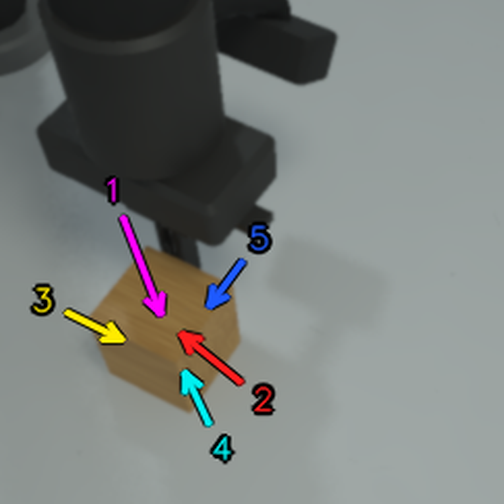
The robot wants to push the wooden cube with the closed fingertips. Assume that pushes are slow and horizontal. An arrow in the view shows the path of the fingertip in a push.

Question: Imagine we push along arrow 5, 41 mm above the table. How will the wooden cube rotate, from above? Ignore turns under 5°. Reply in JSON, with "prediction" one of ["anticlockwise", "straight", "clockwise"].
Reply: {"prediction": "clockwise"}
